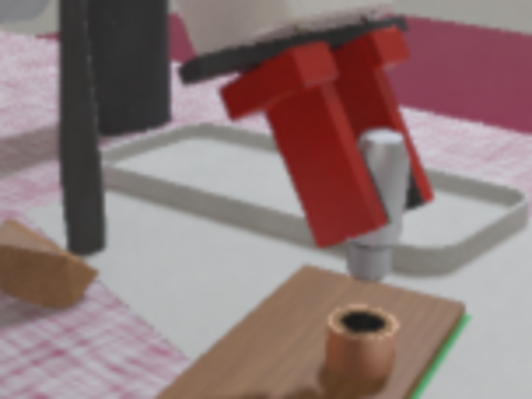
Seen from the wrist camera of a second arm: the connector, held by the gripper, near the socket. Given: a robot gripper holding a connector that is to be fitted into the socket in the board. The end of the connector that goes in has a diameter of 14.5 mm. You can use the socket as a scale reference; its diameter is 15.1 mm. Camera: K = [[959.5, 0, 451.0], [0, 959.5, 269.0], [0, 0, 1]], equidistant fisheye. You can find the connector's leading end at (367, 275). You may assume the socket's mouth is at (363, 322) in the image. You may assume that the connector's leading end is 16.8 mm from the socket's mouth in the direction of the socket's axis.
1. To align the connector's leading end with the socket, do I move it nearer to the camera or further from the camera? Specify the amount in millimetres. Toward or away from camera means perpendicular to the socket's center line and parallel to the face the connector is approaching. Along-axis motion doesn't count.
Can't tell exactly from this view: probably between 6 mm nearer and 4 mm further. A closer look or another angle would help.
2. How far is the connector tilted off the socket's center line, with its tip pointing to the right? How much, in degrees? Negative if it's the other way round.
0
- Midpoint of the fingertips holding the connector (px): (378, 224)
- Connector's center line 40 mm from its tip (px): (380, 154)
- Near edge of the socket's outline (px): (362, 333)
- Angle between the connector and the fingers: 33°
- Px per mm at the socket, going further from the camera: 1.4
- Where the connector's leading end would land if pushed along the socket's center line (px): (363, 322)
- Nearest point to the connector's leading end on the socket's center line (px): (367, 275)
